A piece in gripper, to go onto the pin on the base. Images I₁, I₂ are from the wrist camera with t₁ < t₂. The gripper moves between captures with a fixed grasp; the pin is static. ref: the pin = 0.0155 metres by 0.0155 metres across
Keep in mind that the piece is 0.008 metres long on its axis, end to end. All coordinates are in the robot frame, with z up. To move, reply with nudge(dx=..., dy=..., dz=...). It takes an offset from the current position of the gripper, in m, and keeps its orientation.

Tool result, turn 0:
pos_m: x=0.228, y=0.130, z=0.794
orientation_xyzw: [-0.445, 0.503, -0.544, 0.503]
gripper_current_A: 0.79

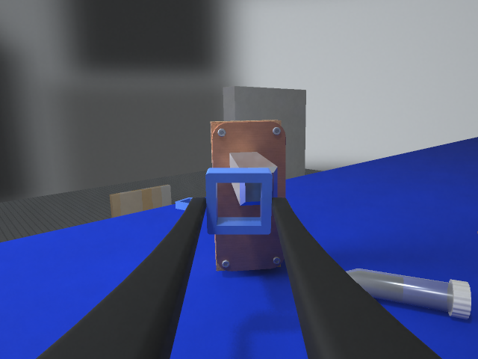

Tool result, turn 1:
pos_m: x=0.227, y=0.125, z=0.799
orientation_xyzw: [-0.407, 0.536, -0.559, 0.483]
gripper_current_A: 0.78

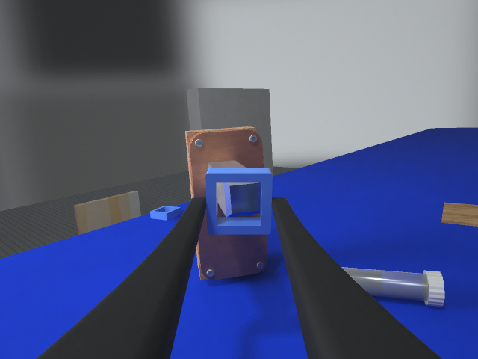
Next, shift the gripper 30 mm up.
nudge(dx=0.000, dy=0.000, dz=0.030)
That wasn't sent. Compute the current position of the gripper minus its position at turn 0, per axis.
x=-0.001, y=-0.005, z=0.005
